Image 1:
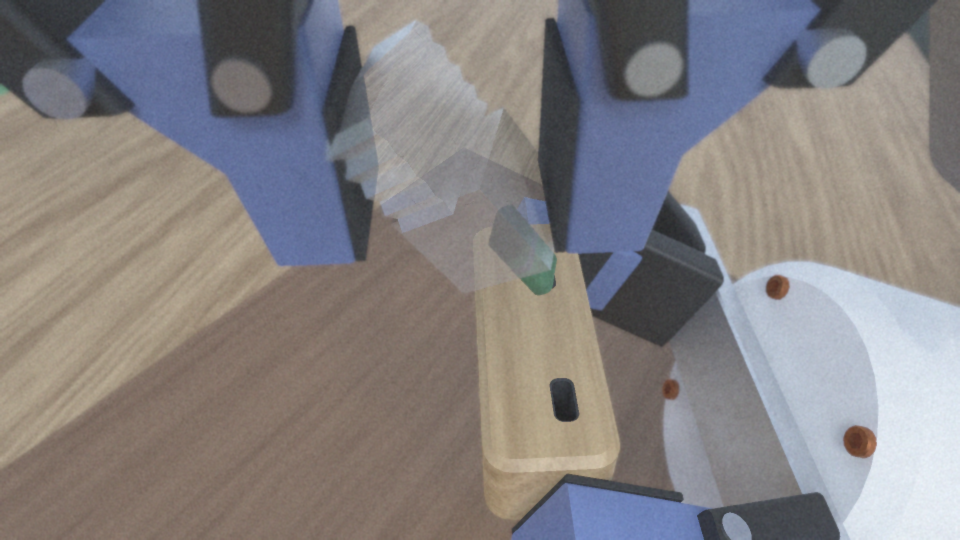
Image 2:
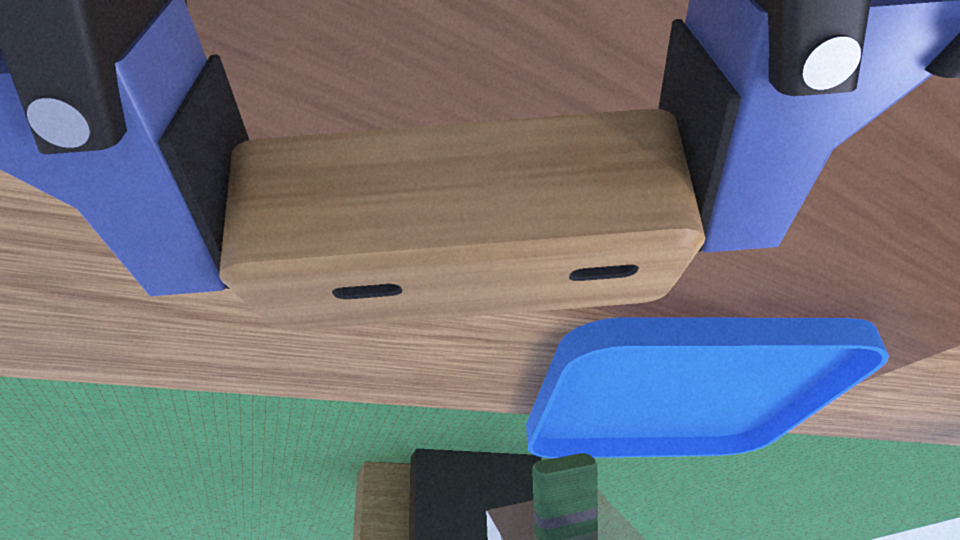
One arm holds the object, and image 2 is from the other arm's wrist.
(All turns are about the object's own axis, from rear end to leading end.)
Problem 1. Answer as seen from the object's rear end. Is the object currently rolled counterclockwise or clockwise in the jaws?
clockwise
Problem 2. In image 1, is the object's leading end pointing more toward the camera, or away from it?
away
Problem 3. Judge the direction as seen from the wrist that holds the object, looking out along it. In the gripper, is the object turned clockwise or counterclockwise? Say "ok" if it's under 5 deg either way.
clockwise
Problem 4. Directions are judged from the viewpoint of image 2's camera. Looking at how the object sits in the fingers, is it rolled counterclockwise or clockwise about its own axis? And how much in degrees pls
17.2 deg counterclockwise
